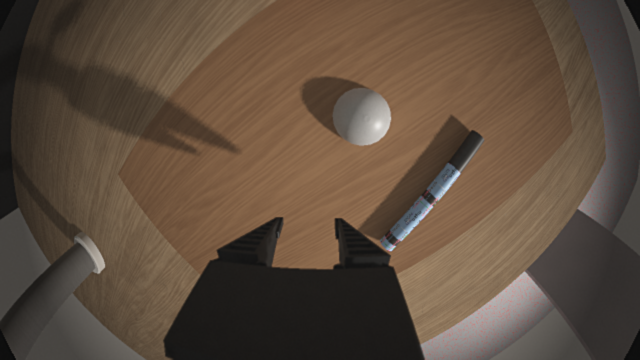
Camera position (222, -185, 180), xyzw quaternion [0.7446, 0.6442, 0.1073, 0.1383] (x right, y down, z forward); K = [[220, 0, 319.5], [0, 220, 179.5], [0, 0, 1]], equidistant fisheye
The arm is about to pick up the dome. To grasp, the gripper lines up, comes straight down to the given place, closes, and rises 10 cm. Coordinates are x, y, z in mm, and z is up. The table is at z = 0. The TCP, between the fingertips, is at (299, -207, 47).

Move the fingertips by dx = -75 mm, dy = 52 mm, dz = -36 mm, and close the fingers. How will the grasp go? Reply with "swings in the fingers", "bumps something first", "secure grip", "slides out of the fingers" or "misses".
bumps something first
